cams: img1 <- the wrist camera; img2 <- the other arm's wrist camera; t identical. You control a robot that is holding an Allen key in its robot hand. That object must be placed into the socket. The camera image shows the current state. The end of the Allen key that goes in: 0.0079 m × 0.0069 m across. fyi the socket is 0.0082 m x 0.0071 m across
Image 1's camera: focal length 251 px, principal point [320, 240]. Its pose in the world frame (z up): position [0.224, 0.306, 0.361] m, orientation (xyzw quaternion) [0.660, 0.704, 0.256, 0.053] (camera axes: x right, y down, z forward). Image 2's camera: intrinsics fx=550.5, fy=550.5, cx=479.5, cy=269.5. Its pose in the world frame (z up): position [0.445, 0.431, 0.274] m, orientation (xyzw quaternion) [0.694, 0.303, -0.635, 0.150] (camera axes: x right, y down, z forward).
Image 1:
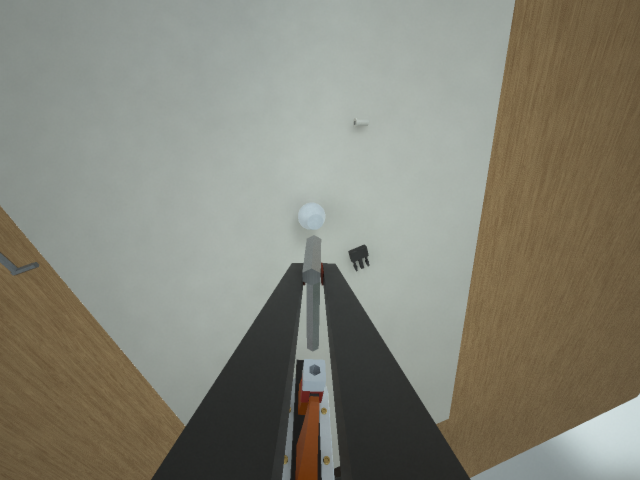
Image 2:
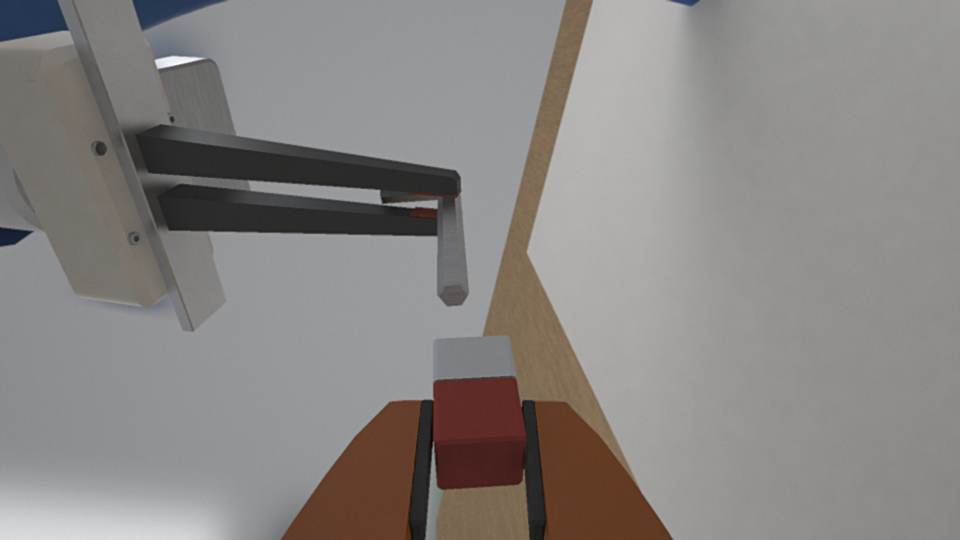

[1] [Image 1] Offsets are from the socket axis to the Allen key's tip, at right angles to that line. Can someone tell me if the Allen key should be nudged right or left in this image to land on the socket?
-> It should be nudged right.
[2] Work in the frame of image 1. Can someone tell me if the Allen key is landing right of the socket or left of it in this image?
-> It's landing left of it.
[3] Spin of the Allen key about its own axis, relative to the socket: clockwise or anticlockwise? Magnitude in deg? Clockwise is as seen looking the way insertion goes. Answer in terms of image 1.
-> 3° clockwise
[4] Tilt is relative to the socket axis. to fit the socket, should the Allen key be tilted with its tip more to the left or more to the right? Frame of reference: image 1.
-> left
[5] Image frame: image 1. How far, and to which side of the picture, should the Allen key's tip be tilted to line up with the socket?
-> 6° to the left
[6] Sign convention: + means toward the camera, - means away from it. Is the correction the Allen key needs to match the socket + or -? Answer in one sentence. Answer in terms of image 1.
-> The correction is -.
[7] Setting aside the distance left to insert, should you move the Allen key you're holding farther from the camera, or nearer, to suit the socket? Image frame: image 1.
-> Farther
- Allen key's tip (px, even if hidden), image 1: [312, 346]
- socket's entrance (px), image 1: [314, 369]
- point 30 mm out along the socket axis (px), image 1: [320, 338]
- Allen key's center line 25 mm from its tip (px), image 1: [313, 314]
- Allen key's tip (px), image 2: [453, 295]
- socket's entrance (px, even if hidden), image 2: [471, 362]
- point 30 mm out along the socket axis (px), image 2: [464, 272]
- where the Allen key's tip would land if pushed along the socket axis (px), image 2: [457, 376]
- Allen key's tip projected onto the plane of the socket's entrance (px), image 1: [308, 373]
